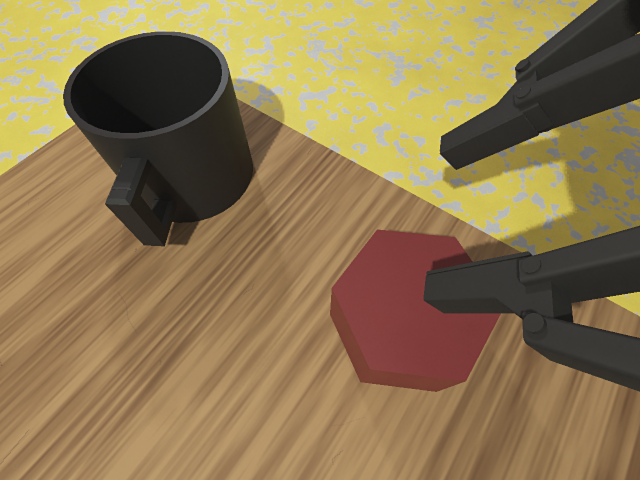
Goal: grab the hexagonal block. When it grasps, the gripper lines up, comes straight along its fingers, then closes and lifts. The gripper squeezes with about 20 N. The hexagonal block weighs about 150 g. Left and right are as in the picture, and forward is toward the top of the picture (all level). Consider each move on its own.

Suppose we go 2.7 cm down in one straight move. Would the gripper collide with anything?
No.

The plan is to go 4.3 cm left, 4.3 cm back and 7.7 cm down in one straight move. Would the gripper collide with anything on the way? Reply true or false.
true
